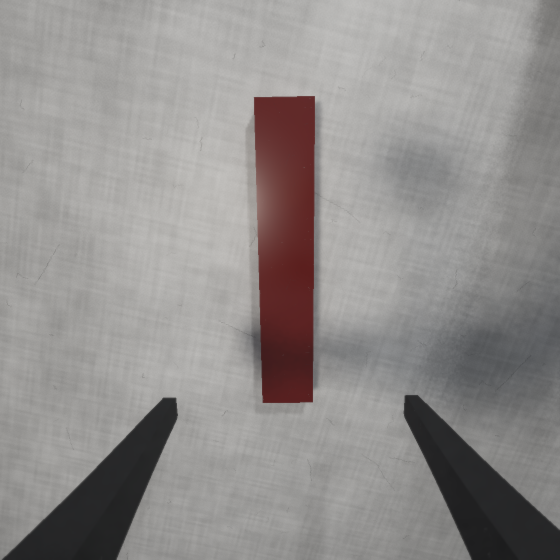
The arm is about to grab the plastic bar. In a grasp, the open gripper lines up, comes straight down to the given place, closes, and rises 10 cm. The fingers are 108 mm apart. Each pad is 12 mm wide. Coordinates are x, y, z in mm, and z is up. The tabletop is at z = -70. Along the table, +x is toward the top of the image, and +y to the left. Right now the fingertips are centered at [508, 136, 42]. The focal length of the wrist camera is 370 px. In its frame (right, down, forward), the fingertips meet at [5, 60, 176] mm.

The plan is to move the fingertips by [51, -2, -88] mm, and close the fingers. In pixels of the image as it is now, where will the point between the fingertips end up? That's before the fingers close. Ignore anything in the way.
[292, 265]

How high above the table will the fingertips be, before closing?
24 mm

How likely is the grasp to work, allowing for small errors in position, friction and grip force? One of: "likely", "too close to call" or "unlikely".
too close to call

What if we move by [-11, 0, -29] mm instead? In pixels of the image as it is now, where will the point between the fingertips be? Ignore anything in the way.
[289, 392]

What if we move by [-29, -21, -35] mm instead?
[324, 415]

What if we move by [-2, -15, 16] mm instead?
[324, 430]

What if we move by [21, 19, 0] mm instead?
[248, 363]
